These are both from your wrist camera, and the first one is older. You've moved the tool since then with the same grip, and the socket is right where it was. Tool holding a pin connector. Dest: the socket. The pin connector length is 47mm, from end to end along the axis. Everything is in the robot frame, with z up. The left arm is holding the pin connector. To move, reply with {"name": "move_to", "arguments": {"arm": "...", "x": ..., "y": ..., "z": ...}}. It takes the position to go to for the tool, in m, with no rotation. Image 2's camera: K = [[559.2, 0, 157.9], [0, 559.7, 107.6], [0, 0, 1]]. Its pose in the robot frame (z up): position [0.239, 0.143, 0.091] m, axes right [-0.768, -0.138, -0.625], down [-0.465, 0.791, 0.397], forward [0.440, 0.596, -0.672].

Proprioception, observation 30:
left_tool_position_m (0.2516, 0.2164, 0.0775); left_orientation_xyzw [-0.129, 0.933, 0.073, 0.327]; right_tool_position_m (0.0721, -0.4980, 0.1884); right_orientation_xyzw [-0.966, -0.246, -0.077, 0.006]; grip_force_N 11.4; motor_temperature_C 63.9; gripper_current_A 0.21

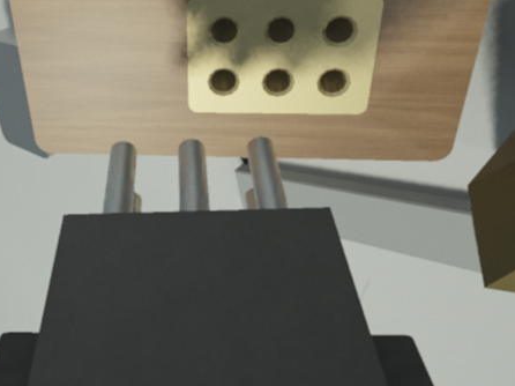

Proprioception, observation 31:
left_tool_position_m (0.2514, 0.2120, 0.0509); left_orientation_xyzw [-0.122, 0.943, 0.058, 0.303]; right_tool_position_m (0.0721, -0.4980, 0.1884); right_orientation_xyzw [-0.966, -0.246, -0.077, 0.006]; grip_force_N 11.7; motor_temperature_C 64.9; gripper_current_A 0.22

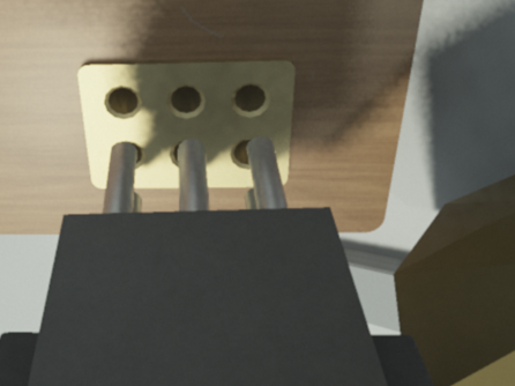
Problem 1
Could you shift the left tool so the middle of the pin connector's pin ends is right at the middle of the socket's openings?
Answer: {"name": "move_to", "arguments": {"arm": "left", "x": 0.2583, "y": 0.2093, "z": 0.0440}}
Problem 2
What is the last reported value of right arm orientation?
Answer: [-0.966, -0.246, -0.077, 0.006]
